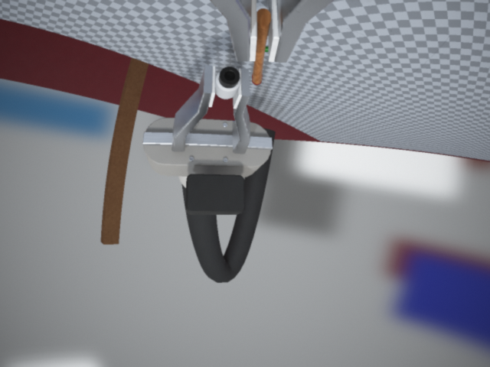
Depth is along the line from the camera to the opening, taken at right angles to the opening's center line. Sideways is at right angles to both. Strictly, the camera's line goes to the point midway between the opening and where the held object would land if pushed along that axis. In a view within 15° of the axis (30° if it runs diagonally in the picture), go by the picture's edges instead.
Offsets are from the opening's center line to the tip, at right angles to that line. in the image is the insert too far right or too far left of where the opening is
too far right
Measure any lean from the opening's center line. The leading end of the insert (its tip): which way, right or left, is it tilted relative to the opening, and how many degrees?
Right, 10°
